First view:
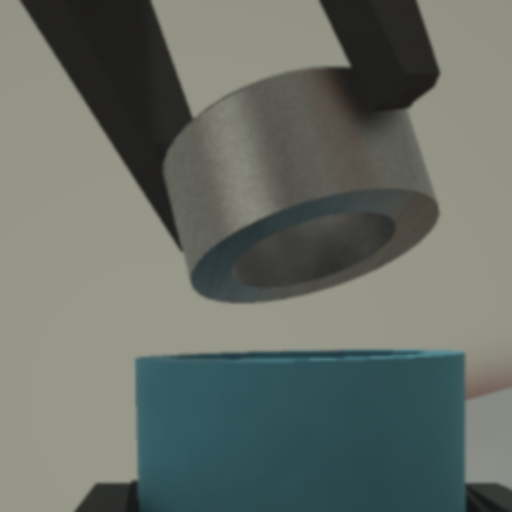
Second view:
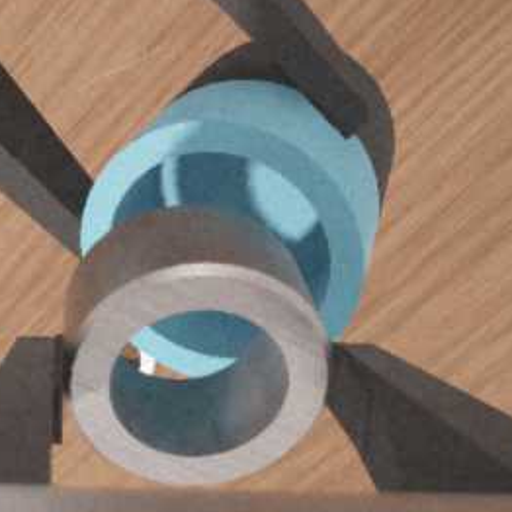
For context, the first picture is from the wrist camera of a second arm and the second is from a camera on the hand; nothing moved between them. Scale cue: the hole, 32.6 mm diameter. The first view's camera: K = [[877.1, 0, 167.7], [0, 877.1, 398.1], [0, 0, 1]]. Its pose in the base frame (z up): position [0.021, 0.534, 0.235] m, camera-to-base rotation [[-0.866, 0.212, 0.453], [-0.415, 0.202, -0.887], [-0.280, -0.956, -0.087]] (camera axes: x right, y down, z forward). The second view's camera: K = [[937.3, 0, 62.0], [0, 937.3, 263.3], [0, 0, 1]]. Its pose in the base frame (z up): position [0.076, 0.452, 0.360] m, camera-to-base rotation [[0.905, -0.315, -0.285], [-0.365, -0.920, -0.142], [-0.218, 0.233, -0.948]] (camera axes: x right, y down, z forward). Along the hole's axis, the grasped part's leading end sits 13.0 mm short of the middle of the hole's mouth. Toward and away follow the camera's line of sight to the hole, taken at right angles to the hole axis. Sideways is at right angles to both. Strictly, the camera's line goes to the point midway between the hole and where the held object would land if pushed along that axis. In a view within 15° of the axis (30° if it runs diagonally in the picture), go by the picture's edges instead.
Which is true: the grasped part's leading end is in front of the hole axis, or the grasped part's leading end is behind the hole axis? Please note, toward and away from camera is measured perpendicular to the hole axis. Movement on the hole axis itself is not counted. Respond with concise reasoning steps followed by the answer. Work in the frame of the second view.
The second view: leading end at x=183, y=313, hole at x=214, y=259
The first view: leading end at x=313, y=252, hole at x=295, y=354
Let g be the gap along the axis, d the offset away from the second view's camera, and s the offset to the right in the second view
s ≈ 0.0 mm
In the second view it looks 8.4 mm out along the axis: 0.47 g + 0.88 d = 8.4
In the first view it looks 13.0 mm out along the axis: 1.0 g + 0.01 d + 0.03 s = 13.0
Solving: g = 13.0 mm, d = 2.6 mm
So: Behind
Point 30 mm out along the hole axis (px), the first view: x=292, y=116
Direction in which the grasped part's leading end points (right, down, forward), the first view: [0.22, 0.95, -0.24]
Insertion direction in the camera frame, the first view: [0.02, 1.00, 0.08]
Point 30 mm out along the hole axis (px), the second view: x=155, y=362
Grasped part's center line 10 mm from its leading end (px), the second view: x=192, y=355
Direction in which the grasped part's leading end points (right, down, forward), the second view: [0.01, -0.47, 0.88]
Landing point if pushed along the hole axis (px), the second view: x=206, y=273
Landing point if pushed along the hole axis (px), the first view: x=314, y=353

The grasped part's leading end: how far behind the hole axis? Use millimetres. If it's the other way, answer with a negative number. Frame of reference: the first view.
1.1

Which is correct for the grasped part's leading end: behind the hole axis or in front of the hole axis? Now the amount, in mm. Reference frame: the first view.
Behind, 1.1 mm

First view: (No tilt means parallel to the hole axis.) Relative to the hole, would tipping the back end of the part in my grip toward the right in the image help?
Yes

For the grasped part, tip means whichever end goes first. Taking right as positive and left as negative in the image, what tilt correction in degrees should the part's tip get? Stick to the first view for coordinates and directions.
-14°
